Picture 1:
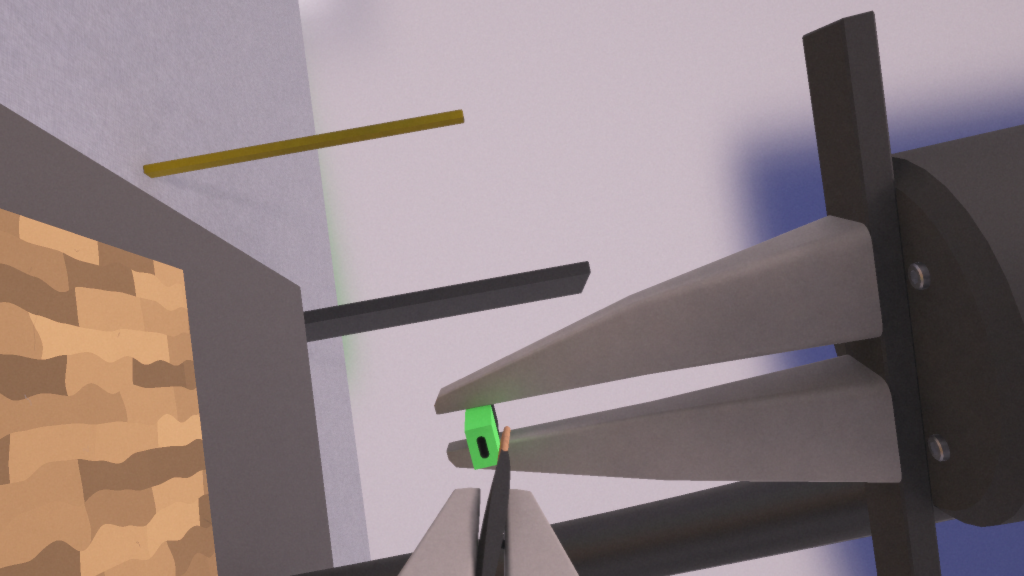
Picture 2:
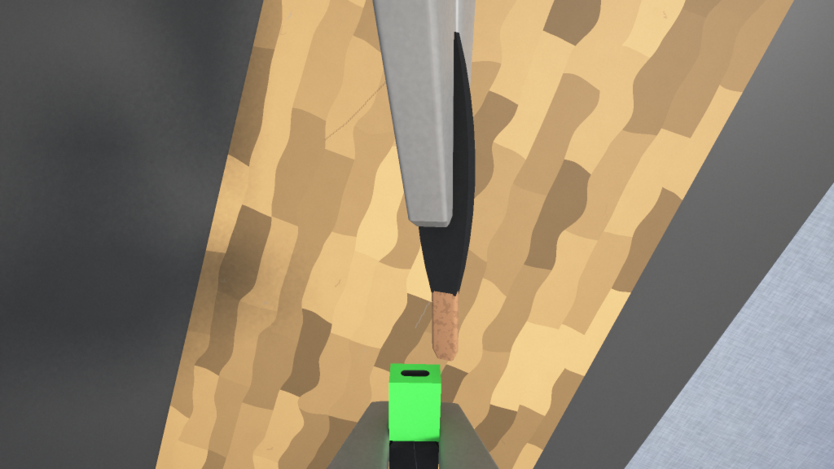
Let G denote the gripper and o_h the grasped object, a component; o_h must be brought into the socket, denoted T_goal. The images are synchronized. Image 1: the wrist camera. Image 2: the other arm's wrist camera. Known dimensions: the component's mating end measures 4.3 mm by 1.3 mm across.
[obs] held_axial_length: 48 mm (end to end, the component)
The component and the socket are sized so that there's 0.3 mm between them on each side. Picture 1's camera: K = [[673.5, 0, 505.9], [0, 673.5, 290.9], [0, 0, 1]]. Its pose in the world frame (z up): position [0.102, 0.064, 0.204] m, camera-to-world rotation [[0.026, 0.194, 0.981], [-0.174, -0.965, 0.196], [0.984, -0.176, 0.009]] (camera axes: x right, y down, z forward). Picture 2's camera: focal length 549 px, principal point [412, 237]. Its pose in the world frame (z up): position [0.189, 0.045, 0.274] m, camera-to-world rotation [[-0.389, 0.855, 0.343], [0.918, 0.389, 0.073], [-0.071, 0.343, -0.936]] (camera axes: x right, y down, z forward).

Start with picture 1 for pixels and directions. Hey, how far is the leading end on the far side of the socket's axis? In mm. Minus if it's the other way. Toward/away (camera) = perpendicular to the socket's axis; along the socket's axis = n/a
-5.5
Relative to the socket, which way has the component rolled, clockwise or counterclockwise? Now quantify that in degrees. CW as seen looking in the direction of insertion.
26.9° clockwise
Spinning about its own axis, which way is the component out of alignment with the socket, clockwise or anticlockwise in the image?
It's out clockwise.
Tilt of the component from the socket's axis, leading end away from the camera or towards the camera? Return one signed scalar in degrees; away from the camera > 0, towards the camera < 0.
-2.9
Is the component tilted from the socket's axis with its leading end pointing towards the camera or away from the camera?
Towards
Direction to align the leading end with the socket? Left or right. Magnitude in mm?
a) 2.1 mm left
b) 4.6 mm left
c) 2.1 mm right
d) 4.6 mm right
b
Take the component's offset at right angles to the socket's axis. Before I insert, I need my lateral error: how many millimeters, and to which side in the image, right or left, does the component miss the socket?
4.6 mm, right
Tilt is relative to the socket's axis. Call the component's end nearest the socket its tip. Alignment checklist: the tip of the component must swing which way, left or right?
left
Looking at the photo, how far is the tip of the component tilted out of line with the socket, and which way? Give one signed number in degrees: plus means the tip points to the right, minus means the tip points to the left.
6.0°
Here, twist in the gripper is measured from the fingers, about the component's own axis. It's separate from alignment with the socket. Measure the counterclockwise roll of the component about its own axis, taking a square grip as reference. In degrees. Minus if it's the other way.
-11.7
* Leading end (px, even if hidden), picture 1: [505, 432]
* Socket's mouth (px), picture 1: [482, 447]
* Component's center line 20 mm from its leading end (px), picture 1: [498, 487]
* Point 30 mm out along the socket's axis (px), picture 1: [484, 526]
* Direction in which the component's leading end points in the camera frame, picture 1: [0.06, -0.24, 0.97]
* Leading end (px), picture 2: [445, 358]
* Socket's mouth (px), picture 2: [415, 373]
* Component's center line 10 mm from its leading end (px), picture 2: [444, 298]
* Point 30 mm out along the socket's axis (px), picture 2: [417, 202]
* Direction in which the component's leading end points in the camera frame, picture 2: [0.02, 0.97, 0.24]
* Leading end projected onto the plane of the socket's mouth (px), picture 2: [443, 393]
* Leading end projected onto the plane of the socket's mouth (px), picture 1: [504, 419]
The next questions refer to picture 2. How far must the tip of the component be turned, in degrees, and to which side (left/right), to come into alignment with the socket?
1.9 degrees, left
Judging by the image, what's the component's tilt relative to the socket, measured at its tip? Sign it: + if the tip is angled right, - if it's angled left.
1.9°
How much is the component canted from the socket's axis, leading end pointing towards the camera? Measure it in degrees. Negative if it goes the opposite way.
6.4
